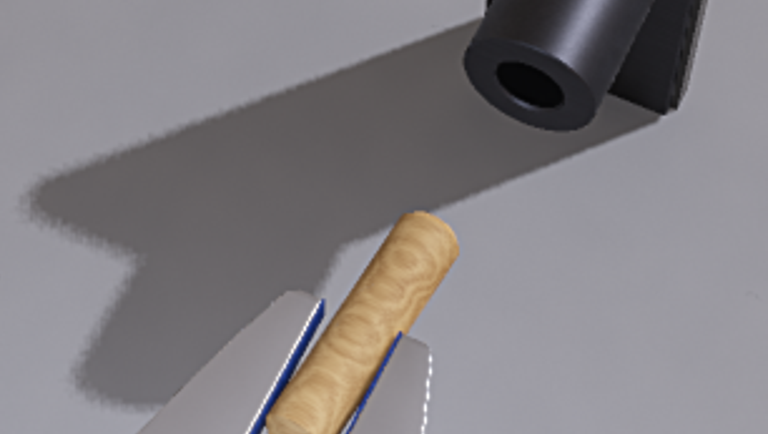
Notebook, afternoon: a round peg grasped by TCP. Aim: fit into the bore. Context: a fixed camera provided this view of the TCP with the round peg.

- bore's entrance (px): [528, 86]
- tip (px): [434, 228]
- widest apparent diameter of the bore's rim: 73 px
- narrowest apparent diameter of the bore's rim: 37 px
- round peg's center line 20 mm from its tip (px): [381, 307]
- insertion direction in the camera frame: [0.44, -0.82, 0.35]
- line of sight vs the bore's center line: 60 degrees
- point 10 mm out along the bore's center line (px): [507, 126]
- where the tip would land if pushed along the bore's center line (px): [515, 74]
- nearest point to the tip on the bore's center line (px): [447, 240]
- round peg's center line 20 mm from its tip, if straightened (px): [390, 311]

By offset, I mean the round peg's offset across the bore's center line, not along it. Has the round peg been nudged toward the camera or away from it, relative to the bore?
Toward it

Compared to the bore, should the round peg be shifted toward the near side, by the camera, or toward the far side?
Toward the far side, 2 mm.

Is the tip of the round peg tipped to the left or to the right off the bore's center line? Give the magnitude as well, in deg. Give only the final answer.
5 degrees right

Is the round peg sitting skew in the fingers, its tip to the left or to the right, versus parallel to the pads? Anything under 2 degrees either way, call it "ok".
right
